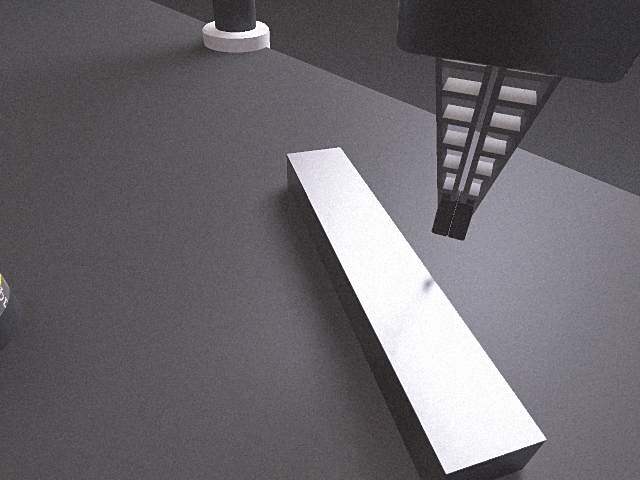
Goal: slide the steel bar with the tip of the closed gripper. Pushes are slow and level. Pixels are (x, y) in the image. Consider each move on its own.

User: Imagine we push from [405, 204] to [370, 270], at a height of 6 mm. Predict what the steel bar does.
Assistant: It slides, and turns counterclockwise by about 10° (seen from above).

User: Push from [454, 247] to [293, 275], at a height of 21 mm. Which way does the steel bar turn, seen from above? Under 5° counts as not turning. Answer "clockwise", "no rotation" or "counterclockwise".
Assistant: clockwise

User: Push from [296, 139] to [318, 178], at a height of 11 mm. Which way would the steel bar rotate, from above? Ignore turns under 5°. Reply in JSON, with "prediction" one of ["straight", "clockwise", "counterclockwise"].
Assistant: {"prediction": "straight"}

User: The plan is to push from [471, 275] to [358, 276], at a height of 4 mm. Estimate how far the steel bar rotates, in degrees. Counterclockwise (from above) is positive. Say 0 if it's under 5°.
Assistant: 0

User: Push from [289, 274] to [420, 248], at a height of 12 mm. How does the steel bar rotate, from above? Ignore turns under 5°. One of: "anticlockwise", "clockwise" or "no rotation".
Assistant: clockwise

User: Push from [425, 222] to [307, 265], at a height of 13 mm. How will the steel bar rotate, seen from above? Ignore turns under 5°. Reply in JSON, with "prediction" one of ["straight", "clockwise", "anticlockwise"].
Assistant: {"prediction": "anticlockwise"}

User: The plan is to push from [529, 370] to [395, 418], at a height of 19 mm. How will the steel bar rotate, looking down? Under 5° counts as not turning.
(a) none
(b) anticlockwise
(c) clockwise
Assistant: c

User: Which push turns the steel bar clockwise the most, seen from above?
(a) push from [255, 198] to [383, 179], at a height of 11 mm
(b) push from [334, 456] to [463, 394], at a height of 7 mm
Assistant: (a)

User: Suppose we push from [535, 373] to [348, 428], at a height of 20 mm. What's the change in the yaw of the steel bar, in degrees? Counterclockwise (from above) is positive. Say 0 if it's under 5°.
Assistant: -30

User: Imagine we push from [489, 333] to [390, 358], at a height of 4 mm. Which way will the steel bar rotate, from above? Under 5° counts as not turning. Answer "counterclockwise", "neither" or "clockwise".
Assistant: clockwise
